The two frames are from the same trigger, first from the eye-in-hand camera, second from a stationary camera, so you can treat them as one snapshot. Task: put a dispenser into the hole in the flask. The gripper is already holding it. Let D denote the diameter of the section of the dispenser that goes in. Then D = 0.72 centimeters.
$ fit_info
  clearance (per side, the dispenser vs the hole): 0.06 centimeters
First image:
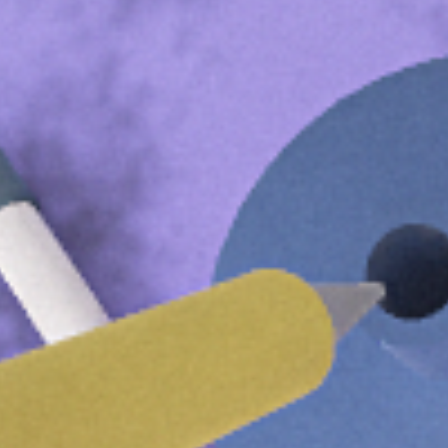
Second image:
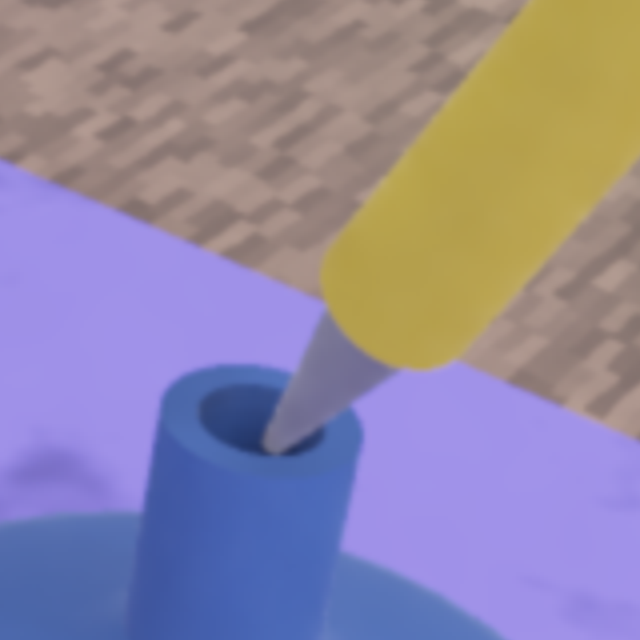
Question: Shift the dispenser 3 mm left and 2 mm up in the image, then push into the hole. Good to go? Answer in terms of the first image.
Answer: Not yet. That move goes the wrong way. Swing the dispenser's tail end 14° right and 23° up in the image, pivoting on its tip. Move the dispenser 3 mm right and 2 mm up in the image. Then slide it straight in.
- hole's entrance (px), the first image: (413, 271)
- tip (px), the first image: (377, 291)
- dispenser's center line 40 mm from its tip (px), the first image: (94, 412)
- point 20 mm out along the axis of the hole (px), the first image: (349, 207)
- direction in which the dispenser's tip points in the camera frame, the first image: [0.42, -0.33, 0.84]
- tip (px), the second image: (273, 443)
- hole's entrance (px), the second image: (262, 419)
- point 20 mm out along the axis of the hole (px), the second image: (314, 143)
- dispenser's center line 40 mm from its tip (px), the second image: (593, 69)
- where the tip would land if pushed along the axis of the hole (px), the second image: (272, 450)
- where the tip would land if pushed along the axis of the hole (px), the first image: (378, 292)
